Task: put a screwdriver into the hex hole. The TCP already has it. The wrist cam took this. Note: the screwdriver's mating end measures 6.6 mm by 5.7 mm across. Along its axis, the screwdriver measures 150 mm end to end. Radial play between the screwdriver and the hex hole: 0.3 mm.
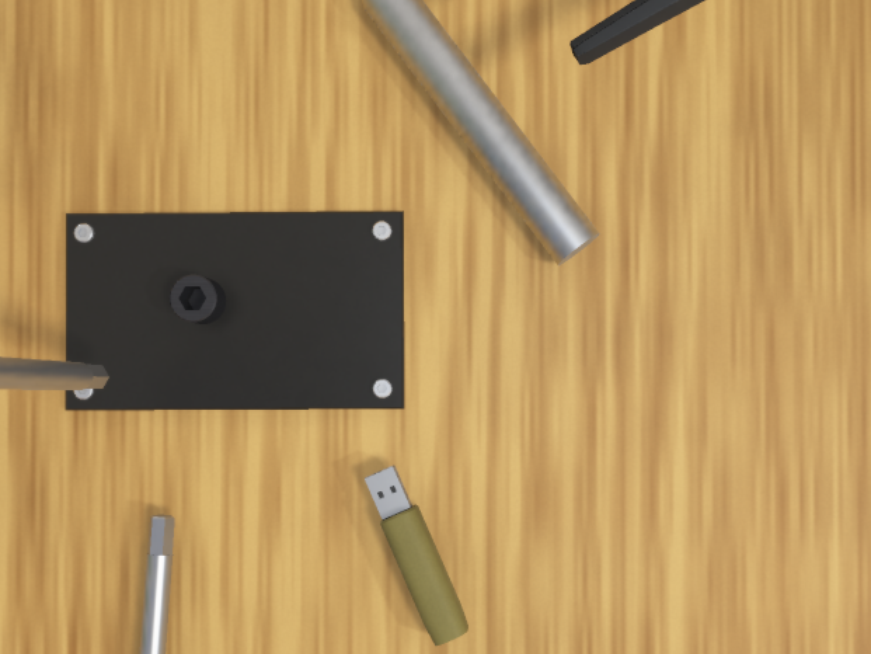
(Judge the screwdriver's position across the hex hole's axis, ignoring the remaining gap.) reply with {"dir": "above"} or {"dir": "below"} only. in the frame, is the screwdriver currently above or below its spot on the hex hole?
{"dir": "below"}

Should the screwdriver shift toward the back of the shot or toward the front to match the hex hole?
Toward the front
